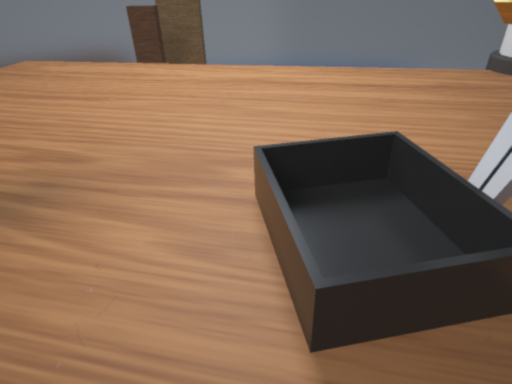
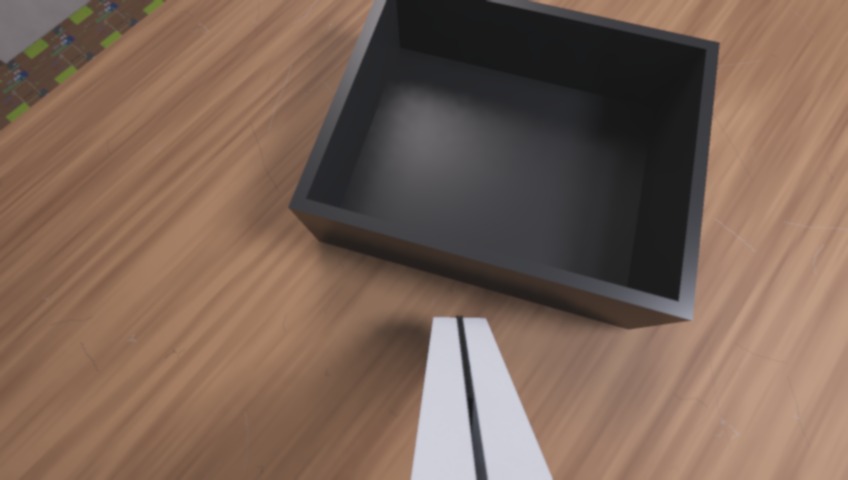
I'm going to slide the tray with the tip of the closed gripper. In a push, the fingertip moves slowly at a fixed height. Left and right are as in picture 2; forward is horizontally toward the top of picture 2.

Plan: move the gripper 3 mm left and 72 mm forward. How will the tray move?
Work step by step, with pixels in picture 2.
The push goes from (458, 332) to (445, 130).
In picture 2, it goes mostly up.
The center of mass is at (504, 155). Projected to the push's height, it's at (505, 151).
The push's line passes left of the center of mass.
Pushing up, left of the center of mass, turns it clockwise.
Answer: It slides, and turns clockwise by about 20° (seen from above).
